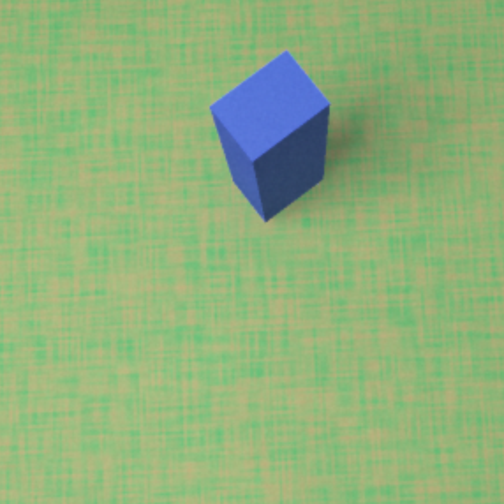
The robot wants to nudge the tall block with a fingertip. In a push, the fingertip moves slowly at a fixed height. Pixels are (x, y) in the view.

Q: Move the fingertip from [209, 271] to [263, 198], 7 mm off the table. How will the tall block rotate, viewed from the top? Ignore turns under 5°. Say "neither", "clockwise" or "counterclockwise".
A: neither
